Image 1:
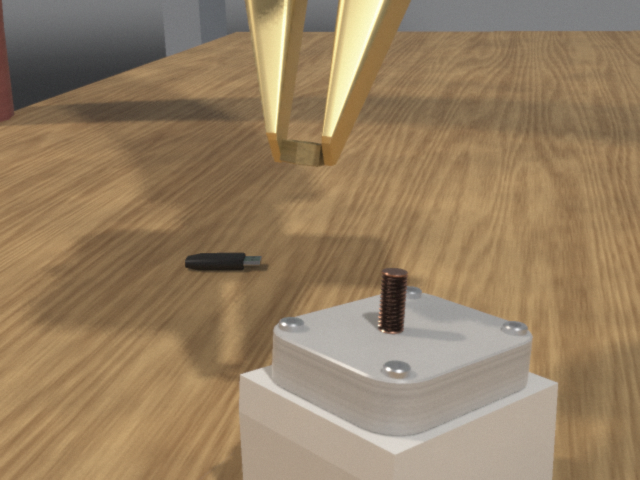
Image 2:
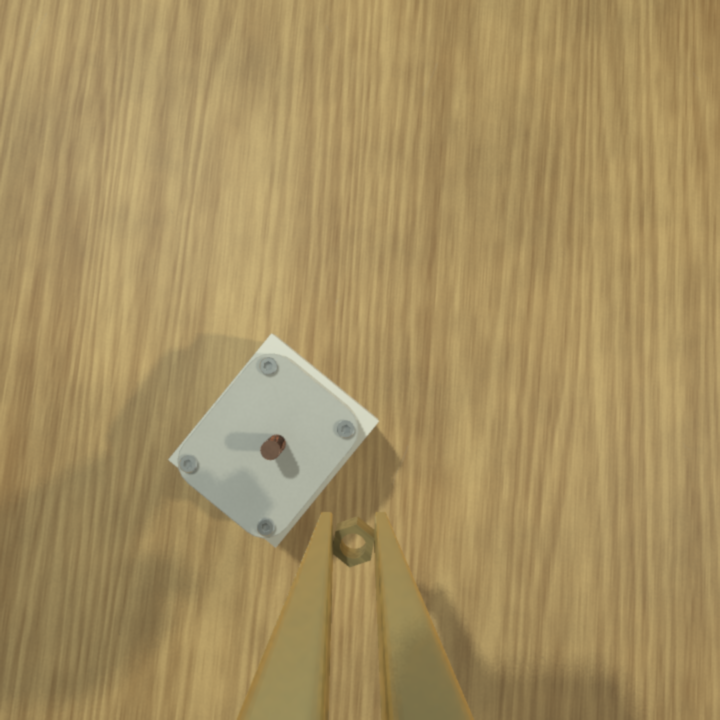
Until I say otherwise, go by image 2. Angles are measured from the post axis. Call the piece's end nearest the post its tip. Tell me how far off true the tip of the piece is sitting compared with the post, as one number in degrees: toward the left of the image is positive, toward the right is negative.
-4°
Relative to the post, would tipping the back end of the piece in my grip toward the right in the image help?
Yes
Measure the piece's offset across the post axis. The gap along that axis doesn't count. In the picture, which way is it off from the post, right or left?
right
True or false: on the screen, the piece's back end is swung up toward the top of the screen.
False
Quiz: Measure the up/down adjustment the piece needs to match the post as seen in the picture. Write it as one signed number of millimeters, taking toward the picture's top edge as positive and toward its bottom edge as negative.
+18.5 mm
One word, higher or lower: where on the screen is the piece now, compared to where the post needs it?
lower
